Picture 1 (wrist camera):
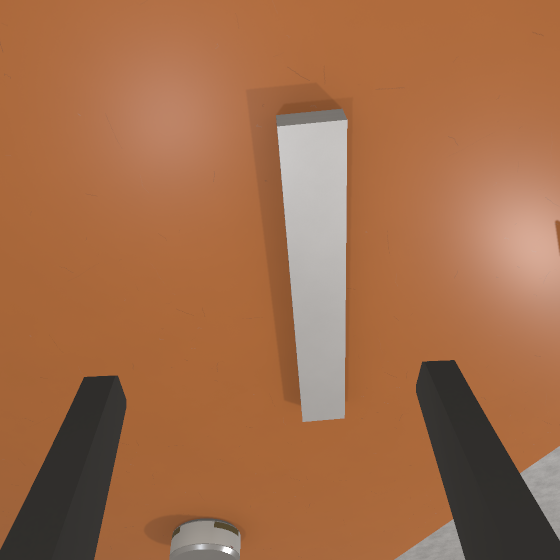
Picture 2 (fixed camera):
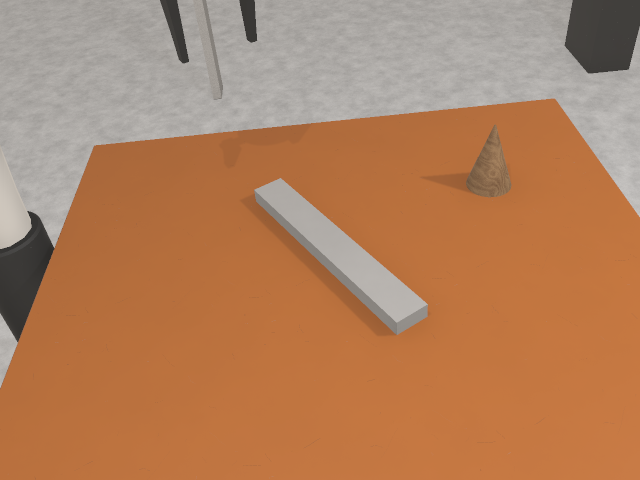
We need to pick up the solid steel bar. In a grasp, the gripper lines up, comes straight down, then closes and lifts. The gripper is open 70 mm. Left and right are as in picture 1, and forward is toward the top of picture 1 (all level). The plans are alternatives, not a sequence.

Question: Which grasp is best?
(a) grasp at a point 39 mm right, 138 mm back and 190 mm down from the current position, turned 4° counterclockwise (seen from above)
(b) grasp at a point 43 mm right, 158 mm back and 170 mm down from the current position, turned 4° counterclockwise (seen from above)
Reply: (a)

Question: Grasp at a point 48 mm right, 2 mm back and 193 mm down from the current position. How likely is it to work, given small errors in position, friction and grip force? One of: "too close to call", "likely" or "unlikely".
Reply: unlikely

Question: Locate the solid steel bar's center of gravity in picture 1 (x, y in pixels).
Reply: (318, 300)

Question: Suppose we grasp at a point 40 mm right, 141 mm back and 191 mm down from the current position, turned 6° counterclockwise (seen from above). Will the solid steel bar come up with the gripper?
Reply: Yes.

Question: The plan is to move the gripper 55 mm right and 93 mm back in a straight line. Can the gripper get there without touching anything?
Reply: Yes.

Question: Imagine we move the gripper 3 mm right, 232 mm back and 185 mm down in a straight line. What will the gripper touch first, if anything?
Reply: The solid steel bar

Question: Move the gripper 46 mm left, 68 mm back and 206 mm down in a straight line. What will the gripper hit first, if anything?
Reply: The table
